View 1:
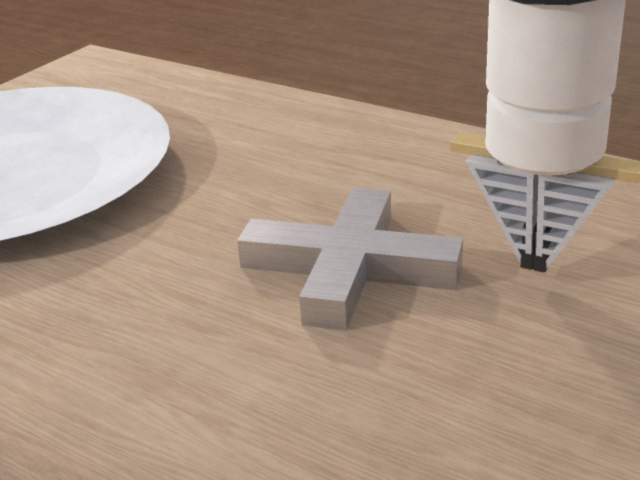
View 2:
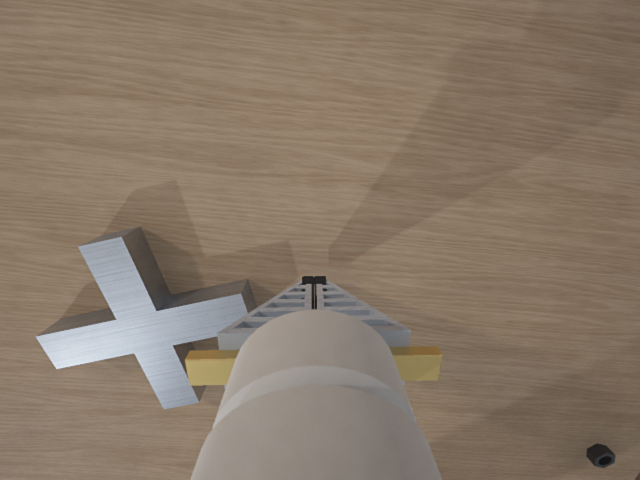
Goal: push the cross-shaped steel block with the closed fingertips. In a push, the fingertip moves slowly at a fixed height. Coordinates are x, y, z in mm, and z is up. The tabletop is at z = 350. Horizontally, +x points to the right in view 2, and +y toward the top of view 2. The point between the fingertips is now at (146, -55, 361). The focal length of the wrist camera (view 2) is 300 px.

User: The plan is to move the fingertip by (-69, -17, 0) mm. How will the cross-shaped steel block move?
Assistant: It slides along with almost no turn.

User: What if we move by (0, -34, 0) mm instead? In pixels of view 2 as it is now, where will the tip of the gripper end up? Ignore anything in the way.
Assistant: (314, 331)

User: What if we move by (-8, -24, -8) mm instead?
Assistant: (302, 311)
